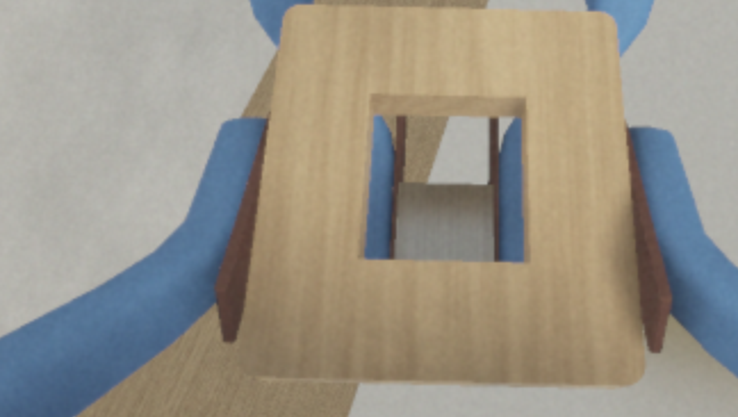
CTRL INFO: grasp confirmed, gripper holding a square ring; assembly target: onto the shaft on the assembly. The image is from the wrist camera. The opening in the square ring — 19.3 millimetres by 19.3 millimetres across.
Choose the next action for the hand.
It's lined up and straight, so guide it straight on.
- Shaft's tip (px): (444, 232)
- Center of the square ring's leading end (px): (445, 190)
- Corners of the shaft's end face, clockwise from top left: (398, 182), (493, 184), (493, 286), (393, 283)
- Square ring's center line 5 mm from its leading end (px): (446, 180)
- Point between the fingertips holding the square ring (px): (447, 139)
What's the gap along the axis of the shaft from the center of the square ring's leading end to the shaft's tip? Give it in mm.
Hard to tell from nearly end-on: roughly 20 to 35 mm. A look from the side would settle it.
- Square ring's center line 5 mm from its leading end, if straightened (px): (446, 180)
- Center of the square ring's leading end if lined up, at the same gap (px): (445, 190)
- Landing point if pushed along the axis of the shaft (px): (444, 232)
